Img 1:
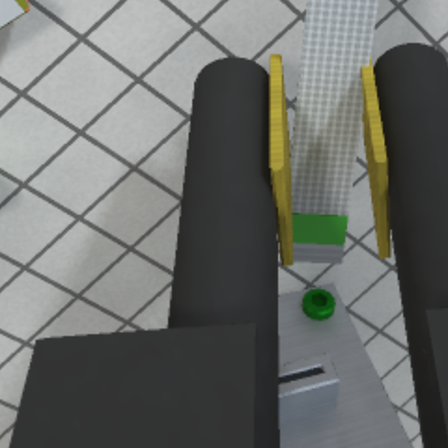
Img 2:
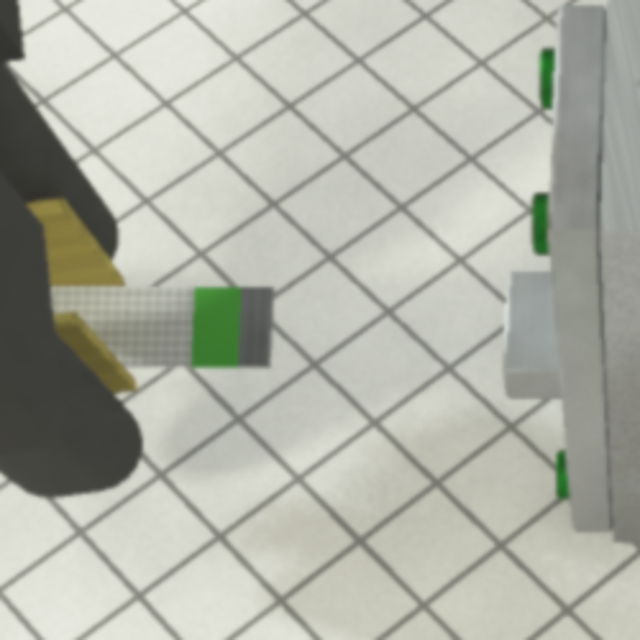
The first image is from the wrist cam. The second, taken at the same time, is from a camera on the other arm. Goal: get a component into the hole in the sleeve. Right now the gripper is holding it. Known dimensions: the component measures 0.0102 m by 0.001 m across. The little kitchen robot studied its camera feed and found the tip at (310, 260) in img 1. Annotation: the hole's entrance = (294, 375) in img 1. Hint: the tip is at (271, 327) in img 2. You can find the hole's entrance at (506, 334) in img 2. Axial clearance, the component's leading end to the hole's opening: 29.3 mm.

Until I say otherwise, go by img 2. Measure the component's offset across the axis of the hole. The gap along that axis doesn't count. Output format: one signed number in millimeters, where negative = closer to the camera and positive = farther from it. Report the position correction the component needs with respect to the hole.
1.3

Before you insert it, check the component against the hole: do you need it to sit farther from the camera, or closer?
Farther

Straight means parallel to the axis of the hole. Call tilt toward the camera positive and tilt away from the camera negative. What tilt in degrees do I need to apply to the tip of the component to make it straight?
-2°

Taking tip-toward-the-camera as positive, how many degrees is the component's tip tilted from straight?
2 degrees

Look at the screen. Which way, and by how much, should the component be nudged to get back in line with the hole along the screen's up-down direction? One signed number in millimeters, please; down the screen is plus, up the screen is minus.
+0.8 mm

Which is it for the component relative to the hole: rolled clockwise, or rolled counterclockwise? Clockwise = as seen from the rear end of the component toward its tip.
clockwise

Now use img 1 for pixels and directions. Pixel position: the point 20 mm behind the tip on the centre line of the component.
(322, 162)

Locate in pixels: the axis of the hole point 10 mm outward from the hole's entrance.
(299, 335)

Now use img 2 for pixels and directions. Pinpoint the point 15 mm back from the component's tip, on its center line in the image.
(154, 327)

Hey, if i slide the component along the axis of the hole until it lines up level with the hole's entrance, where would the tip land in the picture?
(505, 328)

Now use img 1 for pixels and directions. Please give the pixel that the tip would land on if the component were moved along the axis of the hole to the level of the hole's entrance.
(296, 383)
